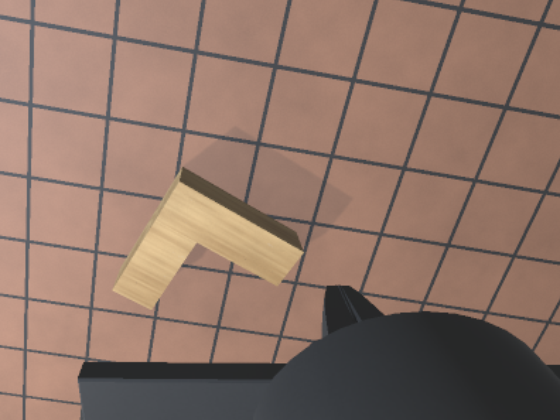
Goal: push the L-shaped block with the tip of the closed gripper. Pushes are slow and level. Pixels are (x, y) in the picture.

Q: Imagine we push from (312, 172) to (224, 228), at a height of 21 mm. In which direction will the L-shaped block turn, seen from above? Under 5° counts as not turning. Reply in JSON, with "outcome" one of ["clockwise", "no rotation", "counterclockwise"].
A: {"outcome": "no rotation"}
